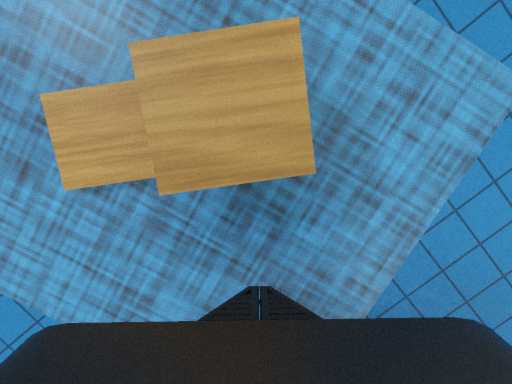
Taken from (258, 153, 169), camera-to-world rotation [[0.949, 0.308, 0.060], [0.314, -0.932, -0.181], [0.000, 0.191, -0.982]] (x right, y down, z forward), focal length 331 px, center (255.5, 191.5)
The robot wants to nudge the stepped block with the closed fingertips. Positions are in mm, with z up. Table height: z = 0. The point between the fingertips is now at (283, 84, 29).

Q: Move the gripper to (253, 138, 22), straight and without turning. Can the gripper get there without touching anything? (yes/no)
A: no

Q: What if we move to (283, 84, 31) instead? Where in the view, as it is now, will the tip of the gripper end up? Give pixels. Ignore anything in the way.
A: (259, 294)

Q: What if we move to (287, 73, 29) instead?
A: (261, 315)

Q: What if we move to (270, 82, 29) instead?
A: (232, 287)

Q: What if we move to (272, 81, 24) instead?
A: (237, 284)

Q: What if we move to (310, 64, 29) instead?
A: (301, 345)

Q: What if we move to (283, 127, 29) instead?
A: (291, 203)
